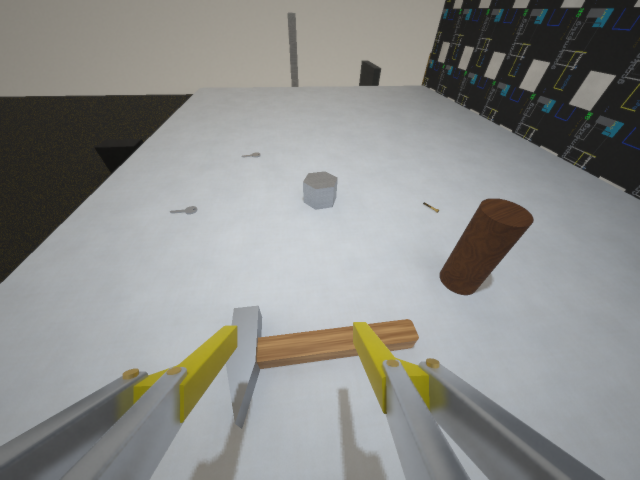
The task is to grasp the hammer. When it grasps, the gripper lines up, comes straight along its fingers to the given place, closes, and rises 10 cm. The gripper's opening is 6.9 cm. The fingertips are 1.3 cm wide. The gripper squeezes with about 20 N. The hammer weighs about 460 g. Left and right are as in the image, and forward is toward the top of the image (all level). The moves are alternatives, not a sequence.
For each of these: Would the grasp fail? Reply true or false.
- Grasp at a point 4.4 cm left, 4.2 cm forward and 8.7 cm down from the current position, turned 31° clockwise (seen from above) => true
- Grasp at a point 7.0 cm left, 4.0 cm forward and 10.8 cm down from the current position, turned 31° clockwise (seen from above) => true
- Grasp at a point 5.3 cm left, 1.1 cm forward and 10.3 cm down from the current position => false
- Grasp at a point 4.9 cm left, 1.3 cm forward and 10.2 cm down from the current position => false
